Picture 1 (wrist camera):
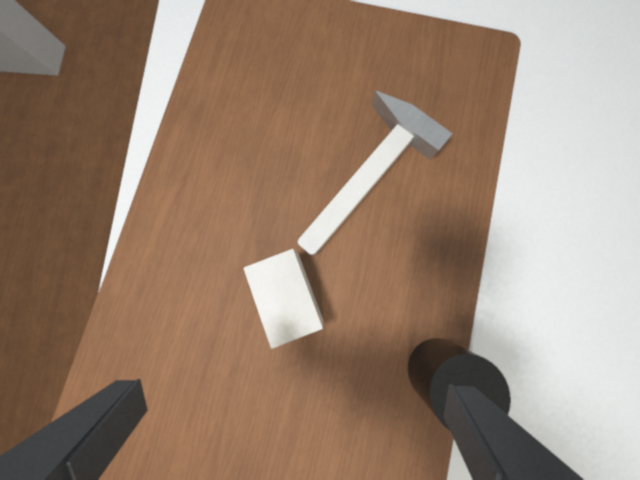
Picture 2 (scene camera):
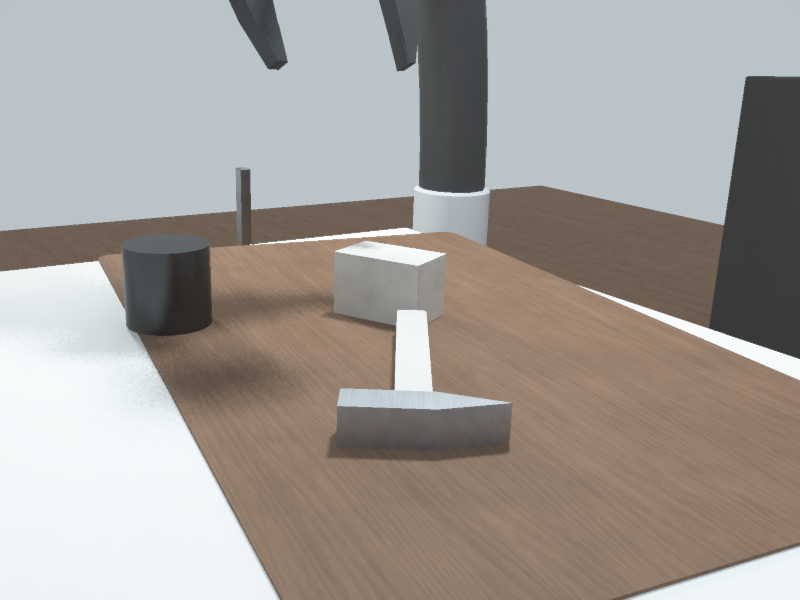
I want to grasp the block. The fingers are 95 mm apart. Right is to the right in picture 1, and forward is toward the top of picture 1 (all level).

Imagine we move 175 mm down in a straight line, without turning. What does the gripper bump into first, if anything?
The table
